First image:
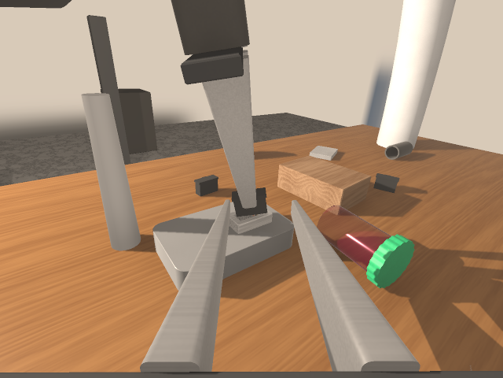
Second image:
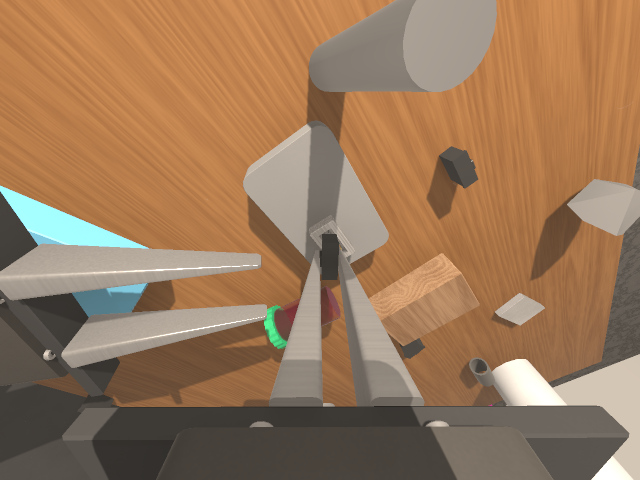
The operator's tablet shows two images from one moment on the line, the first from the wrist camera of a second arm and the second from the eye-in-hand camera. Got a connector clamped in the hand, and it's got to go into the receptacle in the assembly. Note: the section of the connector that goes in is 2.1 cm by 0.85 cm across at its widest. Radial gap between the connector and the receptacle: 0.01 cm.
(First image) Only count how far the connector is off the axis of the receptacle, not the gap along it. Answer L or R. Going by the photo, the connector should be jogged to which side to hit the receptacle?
L

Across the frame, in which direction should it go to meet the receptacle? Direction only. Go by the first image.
left

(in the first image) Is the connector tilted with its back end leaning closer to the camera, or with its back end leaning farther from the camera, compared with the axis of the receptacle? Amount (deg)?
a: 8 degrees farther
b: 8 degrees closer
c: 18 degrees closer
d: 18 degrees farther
b

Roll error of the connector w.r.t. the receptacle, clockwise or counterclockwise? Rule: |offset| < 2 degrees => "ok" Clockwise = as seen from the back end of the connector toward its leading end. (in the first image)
Clockwise

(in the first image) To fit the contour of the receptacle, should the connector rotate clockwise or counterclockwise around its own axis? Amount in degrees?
34 degrees counterclockwise

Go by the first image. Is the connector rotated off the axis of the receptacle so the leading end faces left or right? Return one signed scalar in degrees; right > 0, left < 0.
+10

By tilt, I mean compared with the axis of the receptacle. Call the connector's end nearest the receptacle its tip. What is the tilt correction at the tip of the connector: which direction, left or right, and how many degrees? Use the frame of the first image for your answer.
Left, 10°

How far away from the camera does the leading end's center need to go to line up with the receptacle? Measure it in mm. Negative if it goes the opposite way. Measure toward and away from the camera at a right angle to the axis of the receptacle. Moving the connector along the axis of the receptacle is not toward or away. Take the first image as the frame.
+3.6

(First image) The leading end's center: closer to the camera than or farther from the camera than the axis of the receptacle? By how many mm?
3.6 mm closer
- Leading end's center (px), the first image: [251, 211]
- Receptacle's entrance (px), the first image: [249, 213]
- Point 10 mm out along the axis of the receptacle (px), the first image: [250, 201]
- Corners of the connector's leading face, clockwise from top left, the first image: [236, 209], [266, 205], [267, 213], [236, 217]
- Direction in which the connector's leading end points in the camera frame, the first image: [0.14, 0.82, 0.55]
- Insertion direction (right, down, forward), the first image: [-0.04, 0.90, 0.44]
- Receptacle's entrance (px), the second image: [333, 243]
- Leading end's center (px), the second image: [328, 249]
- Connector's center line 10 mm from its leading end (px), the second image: [329, 257]
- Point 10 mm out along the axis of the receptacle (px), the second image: [336, 253]
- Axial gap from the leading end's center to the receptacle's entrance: 4.1 mm
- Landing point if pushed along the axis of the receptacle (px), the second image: [327, 246]
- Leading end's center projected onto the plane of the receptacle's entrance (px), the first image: [251, 216]
